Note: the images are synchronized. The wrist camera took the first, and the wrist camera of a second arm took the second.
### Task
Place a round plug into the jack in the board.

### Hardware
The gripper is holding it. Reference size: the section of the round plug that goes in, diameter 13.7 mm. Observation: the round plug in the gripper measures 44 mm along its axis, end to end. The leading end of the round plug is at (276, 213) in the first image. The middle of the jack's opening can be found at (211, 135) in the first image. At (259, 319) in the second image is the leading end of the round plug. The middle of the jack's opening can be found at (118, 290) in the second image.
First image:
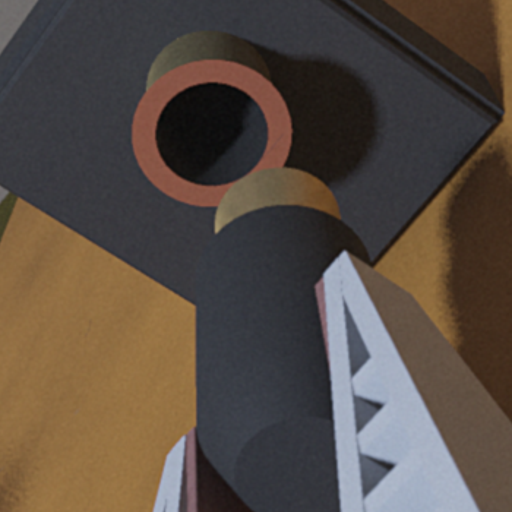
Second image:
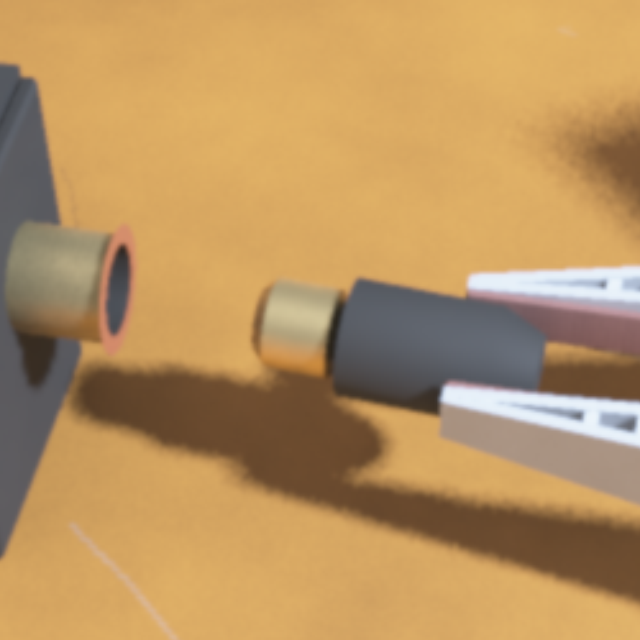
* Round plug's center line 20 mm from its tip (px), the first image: (287, 314)
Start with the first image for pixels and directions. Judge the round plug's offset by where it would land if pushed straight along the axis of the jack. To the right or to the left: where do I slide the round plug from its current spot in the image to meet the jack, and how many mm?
To the left, 6.6 mm
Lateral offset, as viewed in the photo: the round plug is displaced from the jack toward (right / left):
Right
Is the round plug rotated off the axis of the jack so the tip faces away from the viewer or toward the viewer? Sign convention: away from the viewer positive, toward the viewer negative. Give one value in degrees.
-3
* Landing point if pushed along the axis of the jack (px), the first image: (265, 137)
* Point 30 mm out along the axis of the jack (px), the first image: (219, 249)
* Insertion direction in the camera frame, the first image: [-0.04, -0.46, 0.89]
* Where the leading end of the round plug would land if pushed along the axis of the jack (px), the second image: (128, 300)
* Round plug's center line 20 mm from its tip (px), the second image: (386, 344)
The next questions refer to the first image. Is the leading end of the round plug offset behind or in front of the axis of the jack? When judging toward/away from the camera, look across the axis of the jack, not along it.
Behind
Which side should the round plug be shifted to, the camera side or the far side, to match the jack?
The camera side, 1.1 mm.
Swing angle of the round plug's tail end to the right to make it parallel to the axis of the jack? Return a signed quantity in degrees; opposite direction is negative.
1
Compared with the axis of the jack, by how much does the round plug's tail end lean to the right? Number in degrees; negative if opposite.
-1
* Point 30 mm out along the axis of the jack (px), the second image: (311, 317)
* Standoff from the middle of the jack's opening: 21.0 mm
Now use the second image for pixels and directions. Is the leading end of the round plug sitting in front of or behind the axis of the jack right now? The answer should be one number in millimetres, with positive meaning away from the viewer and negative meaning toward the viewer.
6.5
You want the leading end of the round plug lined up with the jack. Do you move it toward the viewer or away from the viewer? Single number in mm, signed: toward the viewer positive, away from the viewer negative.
6.5
